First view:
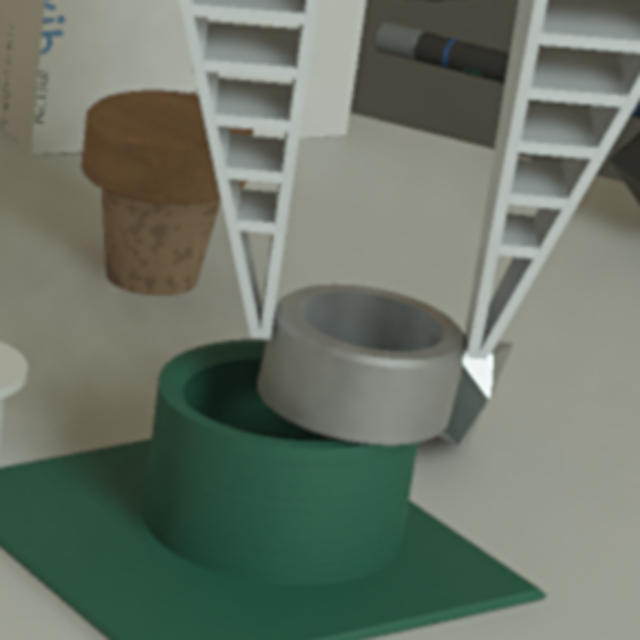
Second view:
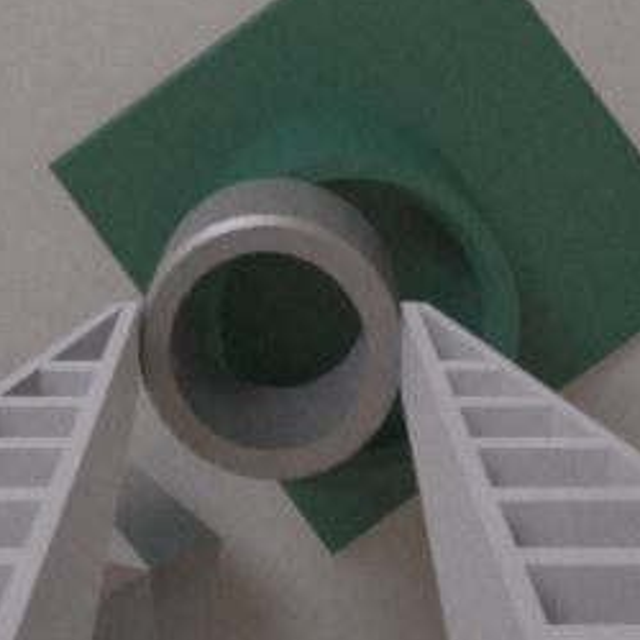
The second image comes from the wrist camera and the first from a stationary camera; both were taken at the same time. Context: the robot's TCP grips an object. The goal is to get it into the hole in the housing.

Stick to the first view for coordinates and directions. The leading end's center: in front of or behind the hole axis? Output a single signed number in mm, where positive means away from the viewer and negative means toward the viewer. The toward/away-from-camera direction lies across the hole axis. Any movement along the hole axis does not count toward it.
-4
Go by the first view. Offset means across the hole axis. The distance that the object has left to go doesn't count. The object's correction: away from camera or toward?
Away from the camera.
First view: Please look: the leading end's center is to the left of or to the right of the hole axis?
Right
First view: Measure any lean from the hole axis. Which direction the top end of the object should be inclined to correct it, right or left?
It should be inclined to the left.
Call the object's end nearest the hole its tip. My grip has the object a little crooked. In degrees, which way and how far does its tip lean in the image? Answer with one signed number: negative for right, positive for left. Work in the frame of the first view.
4°
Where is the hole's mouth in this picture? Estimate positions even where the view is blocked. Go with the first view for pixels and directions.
(290, 391)
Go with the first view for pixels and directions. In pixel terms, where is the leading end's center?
(352, 401)
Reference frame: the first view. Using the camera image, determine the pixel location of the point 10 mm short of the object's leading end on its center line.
(364, 350)
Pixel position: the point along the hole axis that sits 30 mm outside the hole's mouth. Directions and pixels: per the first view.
(312, 236)
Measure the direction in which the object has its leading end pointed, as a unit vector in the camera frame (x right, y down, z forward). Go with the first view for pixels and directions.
[-0.09, 0.86, 0.51]
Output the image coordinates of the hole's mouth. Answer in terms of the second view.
(353, 325)
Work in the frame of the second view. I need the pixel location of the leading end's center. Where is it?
(276, 298)
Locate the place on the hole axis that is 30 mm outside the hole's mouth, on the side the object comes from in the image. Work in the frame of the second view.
(372, 443)
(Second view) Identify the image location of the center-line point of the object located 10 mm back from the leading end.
(271, 330)
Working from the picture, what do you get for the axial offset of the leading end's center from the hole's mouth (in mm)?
1
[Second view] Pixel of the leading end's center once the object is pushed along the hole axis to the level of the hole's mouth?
(276, 294)
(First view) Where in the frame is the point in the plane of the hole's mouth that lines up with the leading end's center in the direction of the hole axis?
(351, 407)
